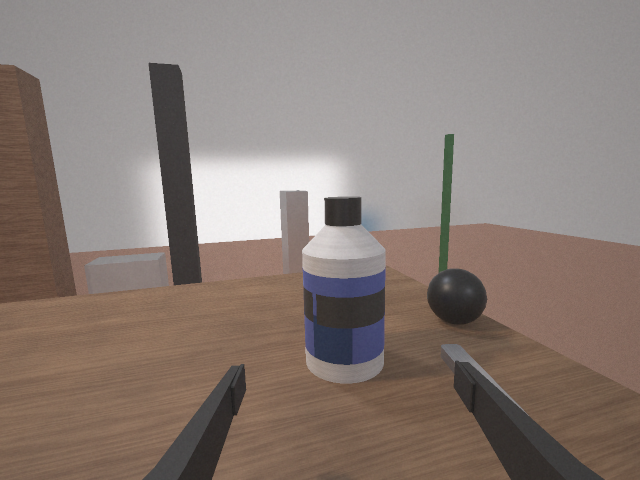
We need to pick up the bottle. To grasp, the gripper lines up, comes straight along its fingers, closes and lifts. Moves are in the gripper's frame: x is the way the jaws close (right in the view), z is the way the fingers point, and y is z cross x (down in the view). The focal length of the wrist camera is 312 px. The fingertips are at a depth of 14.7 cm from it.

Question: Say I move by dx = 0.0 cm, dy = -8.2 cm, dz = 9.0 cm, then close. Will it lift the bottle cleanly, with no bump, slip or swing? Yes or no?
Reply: No

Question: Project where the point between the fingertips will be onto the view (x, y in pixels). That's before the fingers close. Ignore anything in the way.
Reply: (338, 192)

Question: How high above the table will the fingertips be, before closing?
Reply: 13.7 cm
